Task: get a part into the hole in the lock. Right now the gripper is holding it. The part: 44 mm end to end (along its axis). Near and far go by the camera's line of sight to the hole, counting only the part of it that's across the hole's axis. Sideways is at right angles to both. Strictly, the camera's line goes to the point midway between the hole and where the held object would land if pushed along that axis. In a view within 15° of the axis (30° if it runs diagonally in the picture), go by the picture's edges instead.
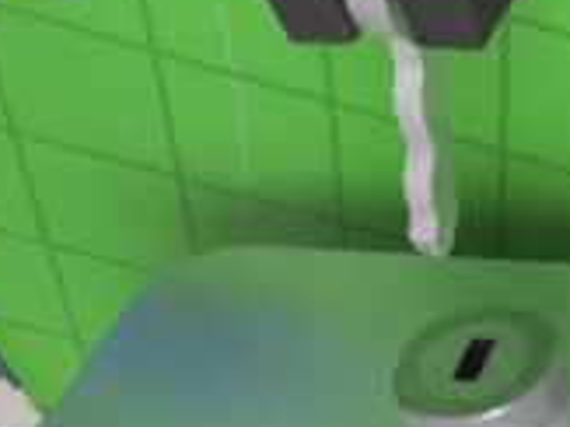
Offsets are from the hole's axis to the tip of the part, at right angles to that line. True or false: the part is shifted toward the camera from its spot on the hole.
False
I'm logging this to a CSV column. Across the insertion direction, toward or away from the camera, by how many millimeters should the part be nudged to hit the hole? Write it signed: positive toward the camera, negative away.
1.4
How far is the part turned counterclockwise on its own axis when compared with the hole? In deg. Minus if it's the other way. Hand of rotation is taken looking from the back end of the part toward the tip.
0.0
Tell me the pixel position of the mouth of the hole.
x=474, y=359
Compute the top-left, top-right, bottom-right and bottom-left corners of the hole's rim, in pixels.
x=472, y=337, x=498, y=338, x=476, y=382, x=450, y=380
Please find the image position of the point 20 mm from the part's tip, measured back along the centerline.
x=420, y=81
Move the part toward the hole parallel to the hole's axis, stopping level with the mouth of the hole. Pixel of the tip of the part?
x=479, y=348
